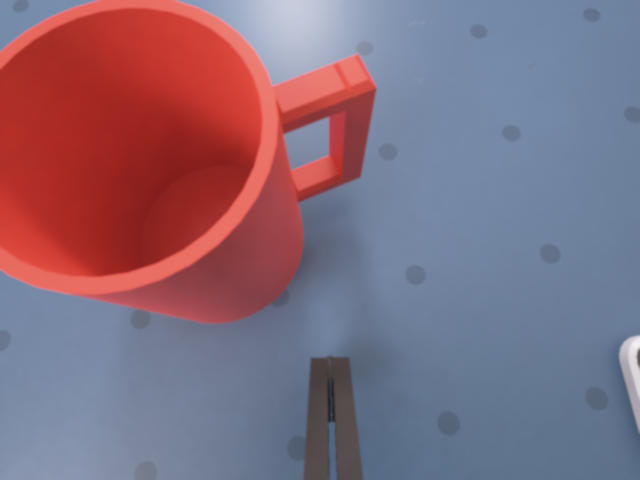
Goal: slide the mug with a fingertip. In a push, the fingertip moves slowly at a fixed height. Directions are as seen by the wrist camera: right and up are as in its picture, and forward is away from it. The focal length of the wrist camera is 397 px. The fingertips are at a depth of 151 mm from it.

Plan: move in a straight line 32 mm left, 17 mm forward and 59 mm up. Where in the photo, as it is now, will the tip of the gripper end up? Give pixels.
(253, 223)

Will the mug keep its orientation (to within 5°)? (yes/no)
no

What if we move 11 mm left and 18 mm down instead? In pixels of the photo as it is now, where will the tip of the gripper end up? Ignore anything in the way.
(300, 424)

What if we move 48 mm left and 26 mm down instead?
(203, 445)

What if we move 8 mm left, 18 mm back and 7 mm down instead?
(308, 413)
